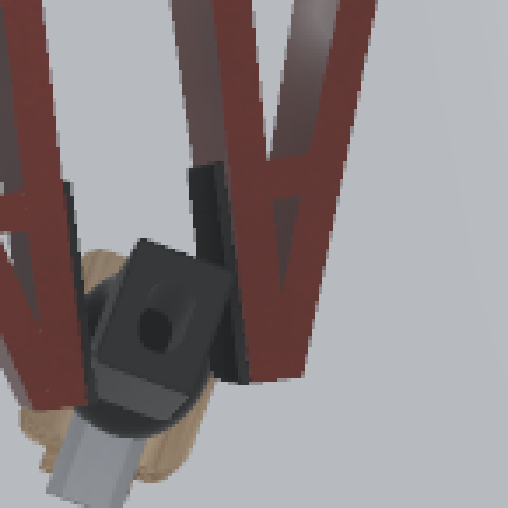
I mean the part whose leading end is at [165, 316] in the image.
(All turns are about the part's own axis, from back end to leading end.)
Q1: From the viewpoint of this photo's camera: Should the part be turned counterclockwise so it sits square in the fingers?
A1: Yes

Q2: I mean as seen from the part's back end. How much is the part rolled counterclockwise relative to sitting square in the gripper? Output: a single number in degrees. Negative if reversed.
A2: 27.6

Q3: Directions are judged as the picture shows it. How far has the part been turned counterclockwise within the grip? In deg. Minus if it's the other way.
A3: -27.6

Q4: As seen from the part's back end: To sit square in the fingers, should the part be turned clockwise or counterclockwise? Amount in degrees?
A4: Clockwise, 27.6°
